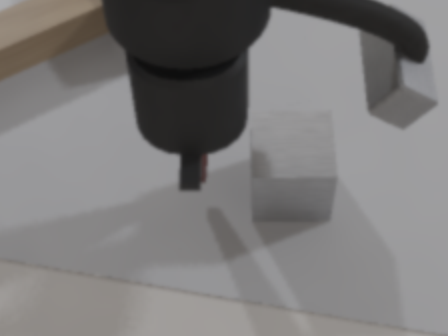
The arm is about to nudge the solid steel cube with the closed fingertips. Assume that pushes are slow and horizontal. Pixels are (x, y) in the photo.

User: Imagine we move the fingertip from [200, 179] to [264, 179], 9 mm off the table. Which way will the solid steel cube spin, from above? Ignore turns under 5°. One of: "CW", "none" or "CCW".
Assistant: none
